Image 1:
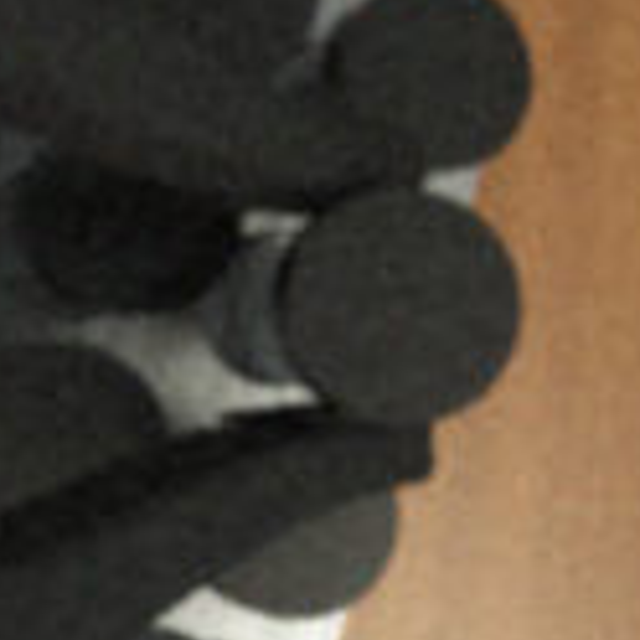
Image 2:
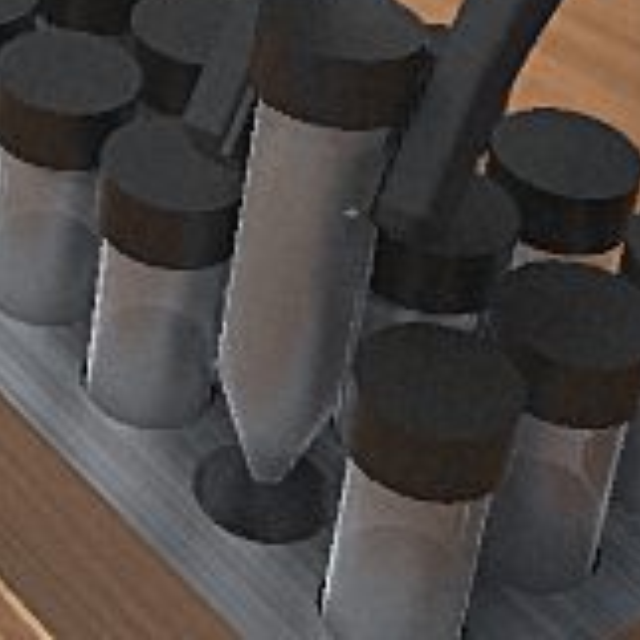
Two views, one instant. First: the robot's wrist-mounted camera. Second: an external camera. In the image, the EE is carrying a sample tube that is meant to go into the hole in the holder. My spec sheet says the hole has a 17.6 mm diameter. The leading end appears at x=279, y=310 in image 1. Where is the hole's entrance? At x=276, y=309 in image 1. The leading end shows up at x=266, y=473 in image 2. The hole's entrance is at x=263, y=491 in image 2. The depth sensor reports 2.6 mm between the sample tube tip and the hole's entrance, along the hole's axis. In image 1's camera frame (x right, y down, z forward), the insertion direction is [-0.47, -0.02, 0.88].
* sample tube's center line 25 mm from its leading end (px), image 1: x=322, y=308
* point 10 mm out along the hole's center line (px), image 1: x=301, y=305
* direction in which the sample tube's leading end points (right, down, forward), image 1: [-0.38, -0.06, 0.92]
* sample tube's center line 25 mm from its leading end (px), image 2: x=295, y=299
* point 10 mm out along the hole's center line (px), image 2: x=274, y=429
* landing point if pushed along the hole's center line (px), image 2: x=263, y=489
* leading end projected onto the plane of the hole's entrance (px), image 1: x=273, y=311

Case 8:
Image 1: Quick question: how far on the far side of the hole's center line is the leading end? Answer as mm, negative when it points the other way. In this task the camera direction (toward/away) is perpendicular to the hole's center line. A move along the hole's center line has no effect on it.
-0.4

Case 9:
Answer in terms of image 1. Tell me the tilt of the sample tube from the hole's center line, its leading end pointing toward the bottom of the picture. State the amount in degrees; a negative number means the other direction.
-1.4

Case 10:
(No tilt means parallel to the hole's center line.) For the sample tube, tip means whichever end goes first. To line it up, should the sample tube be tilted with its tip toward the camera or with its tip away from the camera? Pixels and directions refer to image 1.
Tilt it 5.9° with its tip toward the camera.
